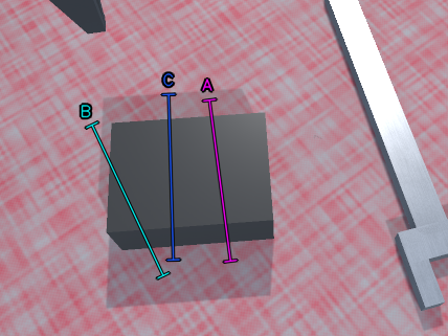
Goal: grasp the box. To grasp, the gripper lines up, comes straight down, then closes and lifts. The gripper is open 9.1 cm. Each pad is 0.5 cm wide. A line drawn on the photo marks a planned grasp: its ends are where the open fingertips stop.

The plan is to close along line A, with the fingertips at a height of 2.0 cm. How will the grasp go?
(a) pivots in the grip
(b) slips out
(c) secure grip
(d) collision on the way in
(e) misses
c
